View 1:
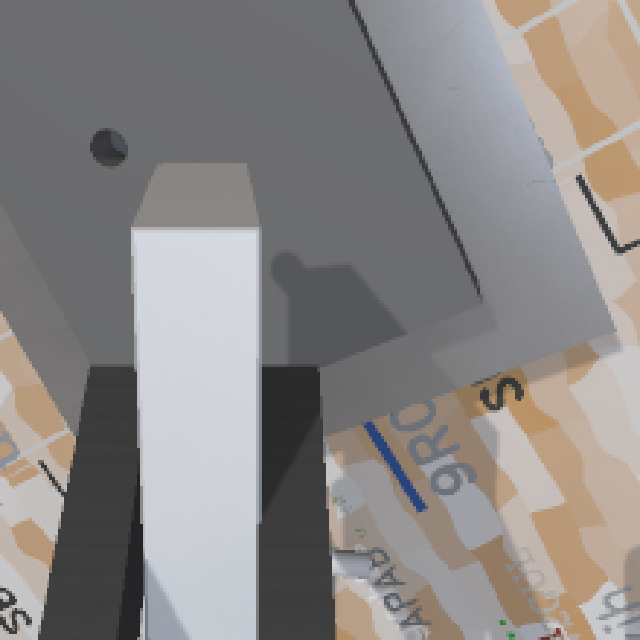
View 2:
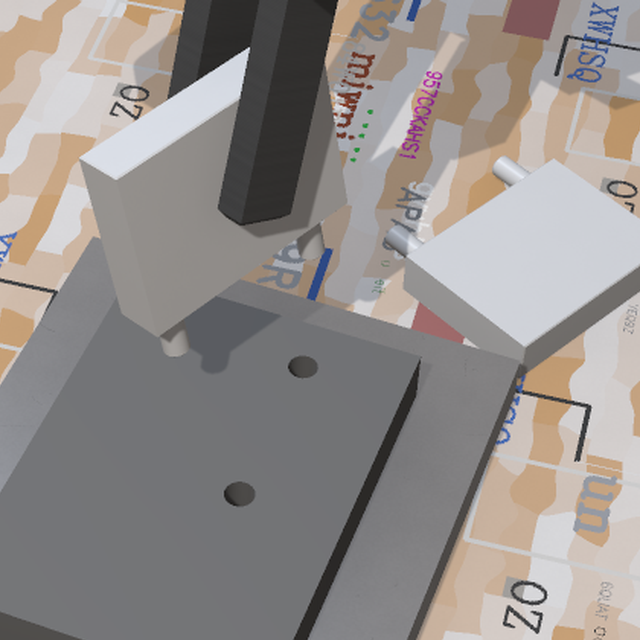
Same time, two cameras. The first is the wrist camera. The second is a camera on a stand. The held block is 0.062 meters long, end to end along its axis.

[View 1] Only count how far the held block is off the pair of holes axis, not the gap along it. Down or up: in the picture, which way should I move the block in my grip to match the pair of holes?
up
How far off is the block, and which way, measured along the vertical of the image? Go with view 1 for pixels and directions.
5 mm toward the bottom
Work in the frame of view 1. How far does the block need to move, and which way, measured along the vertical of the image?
5 mm toward the top
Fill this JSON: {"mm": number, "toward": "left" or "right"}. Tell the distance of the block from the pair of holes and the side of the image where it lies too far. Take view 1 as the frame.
{"mm": 16, "toward": "right"}
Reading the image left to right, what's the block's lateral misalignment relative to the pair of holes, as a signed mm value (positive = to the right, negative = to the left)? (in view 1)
+16 mm
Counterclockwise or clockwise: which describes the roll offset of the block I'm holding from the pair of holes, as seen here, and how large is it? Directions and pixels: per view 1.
Clockwise, 26°.
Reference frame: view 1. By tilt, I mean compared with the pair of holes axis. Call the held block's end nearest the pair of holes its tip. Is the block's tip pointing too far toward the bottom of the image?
Yes
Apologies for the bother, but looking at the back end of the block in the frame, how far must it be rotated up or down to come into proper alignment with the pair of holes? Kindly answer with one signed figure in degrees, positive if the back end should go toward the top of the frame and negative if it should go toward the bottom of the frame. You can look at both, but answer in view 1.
-3°
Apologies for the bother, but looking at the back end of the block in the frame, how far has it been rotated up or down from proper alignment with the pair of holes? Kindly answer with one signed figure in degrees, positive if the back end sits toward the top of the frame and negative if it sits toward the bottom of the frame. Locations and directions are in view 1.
+3°
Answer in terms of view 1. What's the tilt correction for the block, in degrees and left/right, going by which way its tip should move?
11° right
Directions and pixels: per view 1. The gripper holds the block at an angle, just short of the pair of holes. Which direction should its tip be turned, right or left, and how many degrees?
Right, 11 degrees
